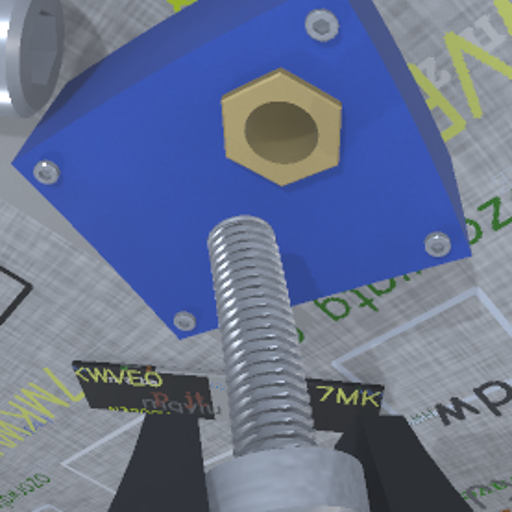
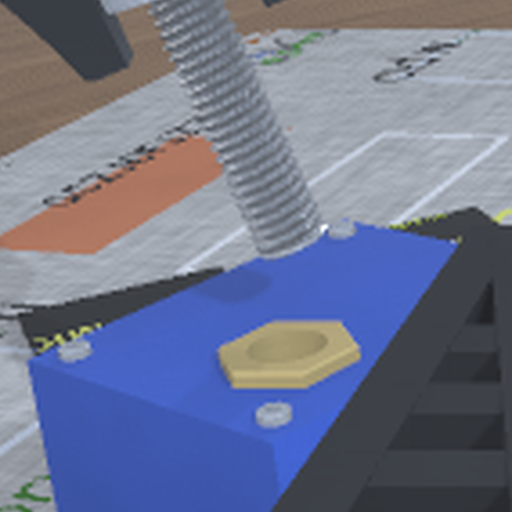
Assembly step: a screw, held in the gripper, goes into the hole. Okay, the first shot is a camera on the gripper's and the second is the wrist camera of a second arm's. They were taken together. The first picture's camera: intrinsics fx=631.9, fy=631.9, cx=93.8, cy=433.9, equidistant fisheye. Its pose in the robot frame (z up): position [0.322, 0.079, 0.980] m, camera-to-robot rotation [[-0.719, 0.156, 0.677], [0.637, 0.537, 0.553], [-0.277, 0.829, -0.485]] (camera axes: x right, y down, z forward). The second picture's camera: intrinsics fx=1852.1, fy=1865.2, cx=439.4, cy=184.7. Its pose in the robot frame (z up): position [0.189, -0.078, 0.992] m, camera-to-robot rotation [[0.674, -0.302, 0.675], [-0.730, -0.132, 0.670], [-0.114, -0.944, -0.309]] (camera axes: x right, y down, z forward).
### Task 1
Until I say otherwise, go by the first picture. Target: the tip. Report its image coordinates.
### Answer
x=241, y=238
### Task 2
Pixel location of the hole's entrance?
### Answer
x=281, y=133
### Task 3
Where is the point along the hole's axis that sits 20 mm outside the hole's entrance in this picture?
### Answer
x=272, y=202
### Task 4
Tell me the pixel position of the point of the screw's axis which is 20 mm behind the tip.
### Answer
x=257, y=332
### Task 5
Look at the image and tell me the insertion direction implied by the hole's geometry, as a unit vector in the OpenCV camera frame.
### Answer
[0.28, -0.83, 0.49]
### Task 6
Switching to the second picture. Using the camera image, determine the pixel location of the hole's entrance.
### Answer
x=287, y=345
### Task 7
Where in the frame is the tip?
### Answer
x=294, y=243
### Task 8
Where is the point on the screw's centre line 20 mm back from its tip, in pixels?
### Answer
x=242, y=129
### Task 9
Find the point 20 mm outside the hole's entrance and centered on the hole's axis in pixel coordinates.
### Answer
x=268, y=221
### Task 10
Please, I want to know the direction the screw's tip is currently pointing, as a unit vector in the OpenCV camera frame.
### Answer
[0.38, 0.89, 0.26]
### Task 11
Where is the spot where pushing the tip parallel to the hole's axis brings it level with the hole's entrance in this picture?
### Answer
x=303, y=304
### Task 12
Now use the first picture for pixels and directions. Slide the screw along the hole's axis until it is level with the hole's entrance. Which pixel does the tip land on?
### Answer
x=247, y=202
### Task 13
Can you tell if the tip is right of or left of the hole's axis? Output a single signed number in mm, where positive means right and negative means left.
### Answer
-3.8
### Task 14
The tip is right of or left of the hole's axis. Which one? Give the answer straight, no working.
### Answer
left
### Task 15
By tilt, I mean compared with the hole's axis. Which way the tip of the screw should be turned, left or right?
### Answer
It should be turned to the right.
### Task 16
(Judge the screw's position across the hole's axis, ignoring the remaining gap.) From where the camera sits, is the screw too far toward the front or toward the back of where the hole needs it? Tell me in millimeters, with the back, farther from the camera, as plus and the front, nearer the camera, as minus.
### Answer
+15.9 mm
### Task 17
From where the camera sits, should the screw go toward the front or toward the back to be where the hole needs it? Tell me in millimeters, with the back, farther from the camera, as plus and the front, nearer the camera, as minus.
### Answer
-15.9 mm
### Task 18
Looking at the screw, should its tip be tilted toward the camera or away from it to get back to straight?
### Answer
away
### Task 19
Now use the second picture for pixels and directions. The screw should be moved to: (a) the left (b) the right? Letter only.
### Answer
a
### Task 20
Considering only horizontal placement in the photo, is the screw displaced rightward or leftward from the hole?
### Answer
It's displaced rightward.
